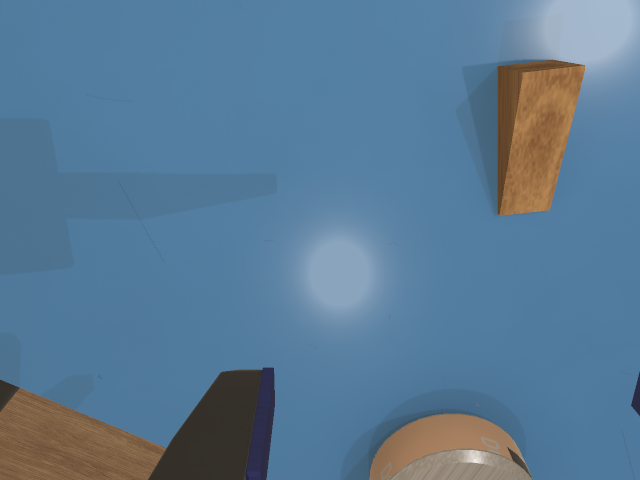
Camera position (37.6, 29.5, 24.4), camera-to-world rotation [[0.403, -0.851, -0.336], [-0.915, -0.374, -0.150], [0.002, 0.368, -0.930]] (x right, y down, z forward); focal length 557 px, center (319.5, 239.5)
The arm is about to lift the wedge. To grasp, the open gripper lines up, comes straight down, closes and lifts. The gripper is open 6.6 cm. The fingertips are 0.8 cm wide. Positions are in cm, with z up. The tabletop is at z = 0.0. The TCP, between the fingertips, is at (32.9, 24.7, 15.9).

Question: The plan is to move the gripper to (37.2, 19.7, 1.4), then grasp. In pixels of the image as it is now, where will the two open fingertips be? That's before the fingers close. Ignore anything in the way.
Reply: (452, 132) and (612, 133)

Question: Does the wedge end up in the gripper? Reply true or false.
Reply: true

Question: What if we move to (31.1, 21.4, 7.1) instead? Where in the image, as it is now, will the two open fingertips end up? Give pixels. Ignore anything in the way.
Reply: (362, 304) and (550, 304)
